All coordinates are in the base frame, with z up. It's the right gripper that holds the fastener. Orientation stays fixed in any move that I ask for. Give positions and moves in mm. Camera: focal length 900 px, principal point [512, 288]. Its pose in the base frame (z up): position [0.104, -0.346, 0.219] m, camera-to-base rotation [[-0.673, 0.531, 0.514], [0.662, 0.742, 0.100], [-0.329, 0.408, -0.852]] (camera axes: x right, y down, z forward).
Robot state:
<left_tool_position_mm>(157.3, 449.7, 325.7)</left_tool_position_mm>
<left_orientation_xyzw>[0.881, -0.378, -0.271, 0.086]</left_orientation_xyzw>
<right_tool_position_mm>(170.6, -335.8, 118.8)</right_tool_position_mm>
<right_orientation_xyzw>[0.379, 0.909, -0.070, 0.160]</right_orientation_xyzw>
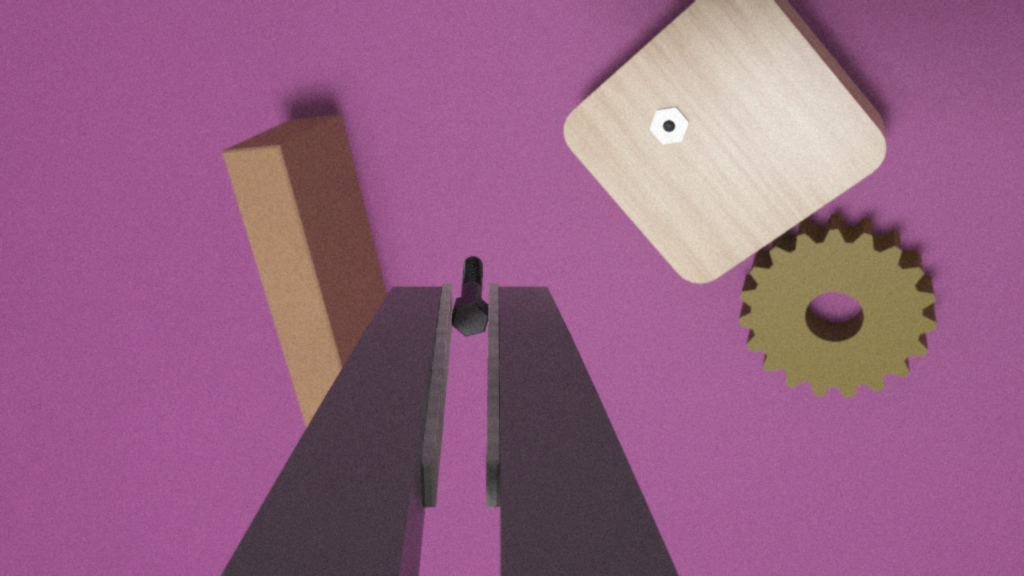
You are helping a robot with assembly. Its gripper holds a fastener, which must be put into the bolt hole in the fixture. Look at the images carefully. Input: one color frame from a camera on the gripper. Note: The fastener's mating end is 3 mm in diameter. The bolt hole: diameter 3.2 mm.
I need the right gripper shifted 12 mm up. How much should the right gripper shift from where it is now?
(0.0, 0.0, 12.0)
